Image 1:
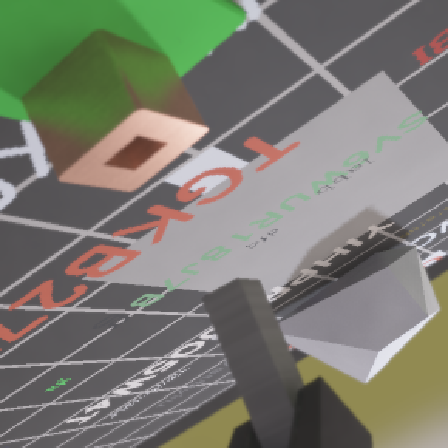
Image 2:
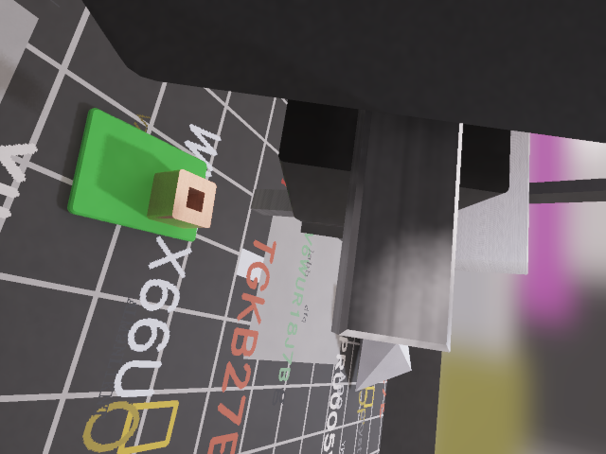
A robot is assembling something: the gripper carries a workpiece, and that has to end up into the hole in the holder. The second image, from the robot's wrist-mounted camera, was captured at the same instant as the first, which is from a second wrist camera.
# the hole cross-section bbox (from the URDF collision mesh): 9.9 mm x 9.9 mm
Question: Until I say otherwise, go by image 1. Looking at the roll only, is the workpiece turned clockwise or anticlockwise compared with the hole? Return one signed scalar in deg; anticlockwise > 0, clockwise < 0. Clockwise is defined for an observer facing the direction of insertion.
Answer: -4
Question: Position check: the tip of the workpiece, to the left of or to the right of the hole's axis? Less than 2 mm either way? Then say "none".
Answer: right
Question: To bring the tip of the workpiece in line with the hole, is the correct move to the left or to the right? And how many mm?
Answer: left, 4.4 mm
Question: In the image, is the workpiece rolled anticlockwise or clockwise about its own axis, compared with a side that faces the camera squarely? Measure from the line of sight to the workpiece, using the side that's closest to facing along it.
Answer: anticlockwise
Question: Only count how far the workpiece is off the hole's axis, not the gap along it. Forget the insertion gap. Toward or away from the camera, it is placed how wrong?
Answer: Too far away from the camera
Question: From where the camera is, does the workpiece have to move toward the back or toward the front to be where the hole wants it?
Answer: front
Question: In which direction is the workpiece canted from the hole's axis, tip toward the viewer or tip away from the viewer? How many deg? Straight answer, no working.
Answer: toward, 2 degrees
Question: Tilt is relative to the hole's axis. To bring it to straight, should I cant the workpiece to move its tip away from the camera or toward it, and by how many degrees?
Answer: Tip away from the camera, 2°
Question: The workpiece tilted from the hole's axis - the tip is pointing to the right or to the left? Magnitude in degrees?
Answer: right, 5 degrees
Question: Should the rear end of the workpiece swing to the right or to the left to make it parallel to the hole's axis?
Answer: right
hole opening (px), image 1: (136, 153)
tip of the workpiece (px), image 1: (230, 287)
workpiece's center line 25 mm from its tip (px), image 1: (279, 404)
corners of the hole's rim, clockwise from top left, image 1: (102, 165), (137, 135), (168, 142), (134, 170)
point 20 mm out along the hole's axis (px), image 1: (179, 239)
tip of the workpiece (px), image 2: (258, 202)
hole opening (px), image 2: (195, 199)
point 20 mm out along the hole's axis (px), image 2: (226, 197)
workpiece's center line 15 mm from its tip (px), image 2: (285, 203)
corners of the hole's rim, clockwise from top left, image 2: (189, 186), (205, 192), (201, 212), (185, 207)
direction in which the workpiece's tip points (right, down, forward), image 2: [-0.81, -0.09, 0.58]
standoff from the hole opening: 31.0 mm
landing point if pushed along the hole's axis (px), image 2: (209, 204)
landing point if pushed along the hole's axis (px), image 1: (163, 159)
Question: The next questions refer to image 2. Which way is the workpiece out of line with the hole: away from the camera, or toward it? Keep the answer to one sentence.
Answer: It is out of line away from the camera.
